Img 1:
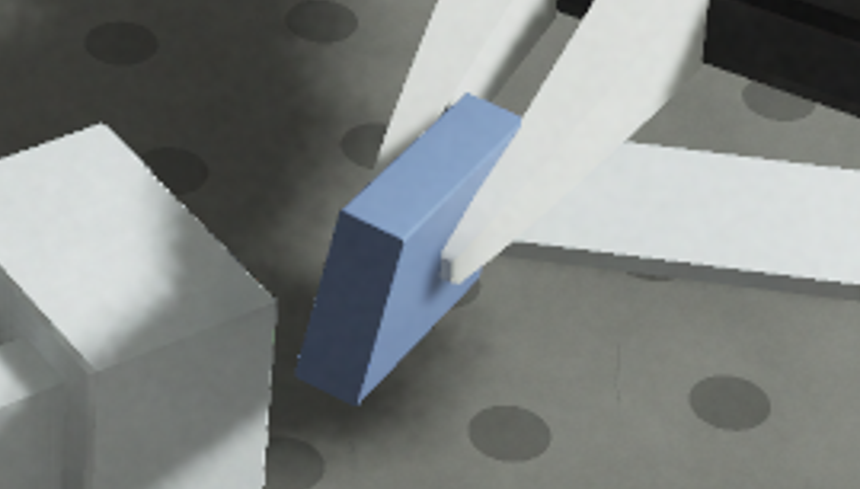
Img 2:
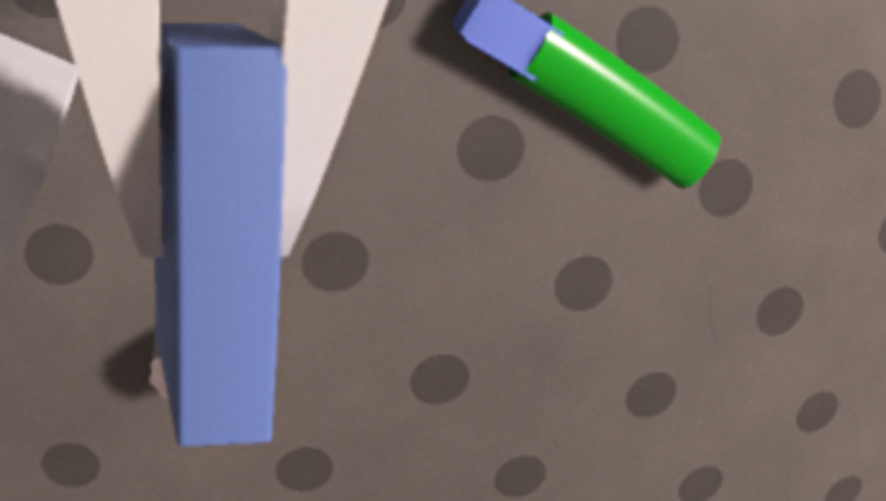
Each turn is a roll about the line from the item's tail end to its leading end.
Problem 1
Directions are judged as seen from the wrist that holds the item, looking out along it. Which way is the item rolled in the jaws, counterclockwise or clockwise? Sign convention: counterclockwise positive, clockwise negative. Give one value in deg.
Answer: 5.5
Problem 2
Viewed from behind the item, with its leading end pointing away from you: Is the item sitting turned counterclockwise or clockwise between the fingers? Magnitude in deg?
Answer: Counterclockwise, 5.5°
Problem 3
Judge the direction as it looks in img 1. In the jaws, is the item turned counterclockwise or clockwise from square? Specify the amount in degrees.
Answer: Clockwise, 5.5°
